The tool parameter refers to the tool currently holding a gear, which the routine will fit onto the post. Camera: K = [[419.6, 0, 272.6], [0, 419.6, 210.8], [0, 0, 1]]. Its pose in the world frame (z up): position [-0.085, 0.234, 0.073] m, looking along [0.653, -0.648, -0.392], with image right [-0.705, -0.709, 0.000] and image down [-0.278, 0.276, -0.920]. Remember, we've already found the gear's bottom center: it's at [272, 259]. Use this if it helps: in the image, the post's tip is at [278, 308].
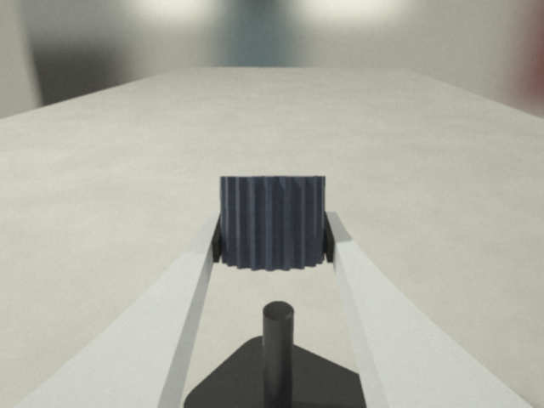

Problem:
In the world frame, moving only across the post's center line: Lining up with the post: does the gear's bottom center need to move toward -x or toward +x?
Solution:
-x
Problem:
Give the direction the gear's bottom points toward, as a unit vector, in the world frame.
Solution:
[-0.22, 0.21, -0.95]
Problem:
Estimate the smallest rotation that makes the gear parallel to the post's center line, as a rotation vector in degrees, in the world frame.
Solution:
[-12, -13, 0]
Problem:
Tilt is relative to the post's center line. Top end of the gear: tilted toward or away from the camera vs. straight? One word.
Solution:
away
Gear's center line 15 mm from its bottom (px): [272, 207]
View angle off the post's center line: 54°
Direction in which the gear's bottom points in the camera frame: [0.00, 1.00, 0.09]
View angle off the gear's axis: 78°
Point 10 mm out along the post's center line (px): [278, 279]
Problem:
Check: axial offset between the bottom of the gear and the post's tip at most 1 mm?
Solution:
No
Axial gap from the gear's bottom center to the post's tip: 16.1 mm
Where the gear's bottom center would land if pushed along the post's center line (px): [272, 306]
